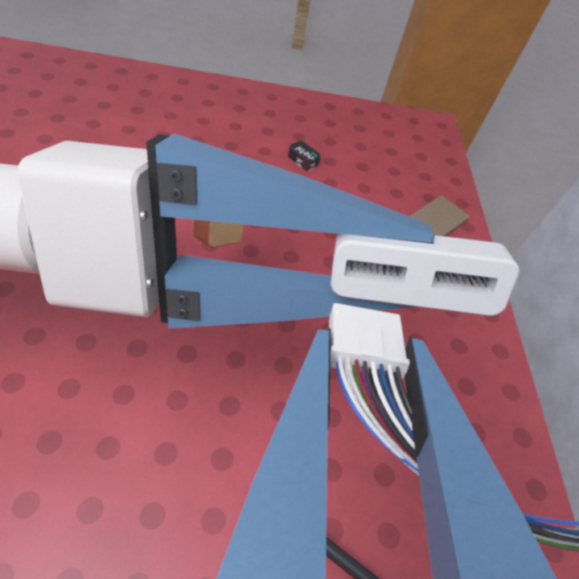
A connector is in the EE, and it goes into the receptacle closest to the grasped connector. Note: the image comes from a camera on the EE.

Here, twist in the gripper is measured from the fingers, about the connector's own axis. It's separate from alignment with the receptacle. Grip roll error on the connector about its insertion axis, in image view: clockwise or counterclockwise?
clockwise
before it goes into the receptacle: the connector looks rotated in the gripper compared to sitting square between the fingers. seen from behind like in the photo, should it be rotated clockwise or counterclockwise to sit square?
counterclockwise
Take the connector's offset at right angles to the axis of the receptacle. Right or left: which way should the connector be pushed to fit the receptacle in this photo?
It should be pushed to the right.
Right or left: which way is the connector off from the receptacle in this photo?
It's off to the left.
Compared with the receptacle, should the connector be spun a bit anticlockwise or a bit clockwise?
anticlockwise
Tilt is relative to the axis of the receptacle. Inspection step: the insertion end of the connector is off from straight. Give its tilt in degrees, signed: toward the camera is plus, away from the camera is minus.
10°
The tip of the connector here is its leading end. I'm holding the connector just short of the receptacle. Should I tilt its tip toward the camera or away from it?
Away from the camera.
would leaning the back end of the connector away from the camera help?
no
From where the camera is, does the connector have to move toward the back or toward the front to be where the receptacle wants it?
front
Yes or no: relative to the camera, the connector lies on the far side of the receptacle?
Yes
